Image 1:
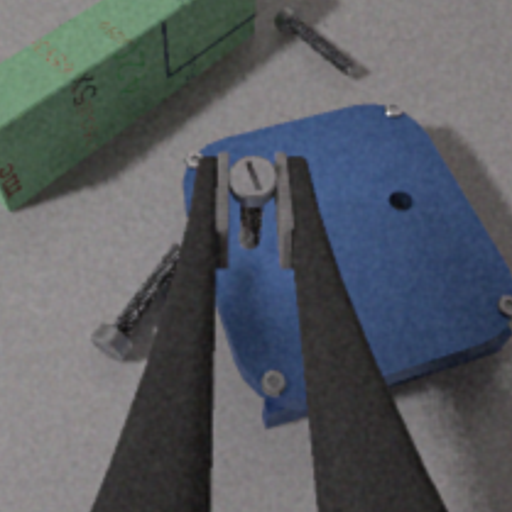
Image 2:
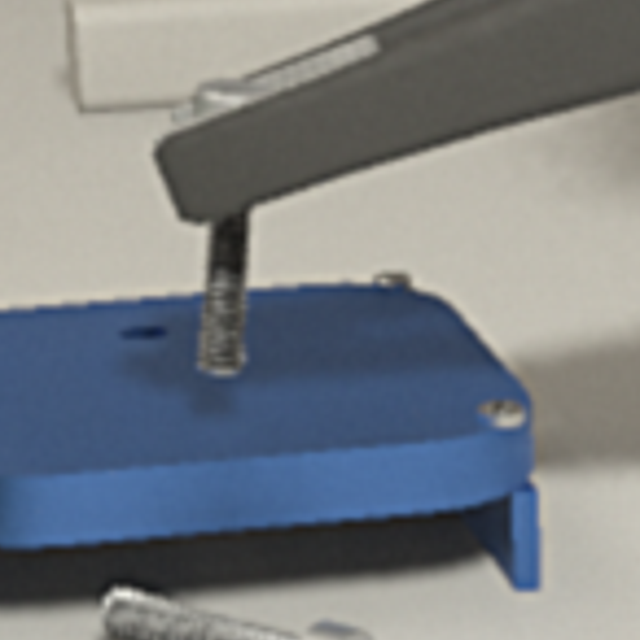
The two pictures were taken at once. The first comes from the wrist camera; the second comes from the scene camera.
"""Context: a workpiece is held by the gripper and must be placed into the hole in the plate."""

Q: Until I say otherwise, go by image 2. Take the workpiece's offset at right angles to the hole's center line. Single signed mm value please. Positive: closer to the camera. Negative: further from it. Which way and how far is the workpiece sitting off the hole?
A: 40.0
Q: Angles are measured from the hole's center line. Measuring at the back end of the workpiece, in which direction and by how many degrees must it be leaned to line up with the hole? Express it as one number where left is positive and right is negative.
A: +6°
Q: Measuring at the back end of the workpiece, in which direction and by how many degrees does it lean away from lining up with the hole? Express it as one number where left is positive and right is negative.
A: -6°
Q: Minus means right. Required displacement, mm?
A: 8.6 mm
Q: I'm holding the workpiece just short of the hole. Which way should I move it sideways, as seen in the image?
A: Left.
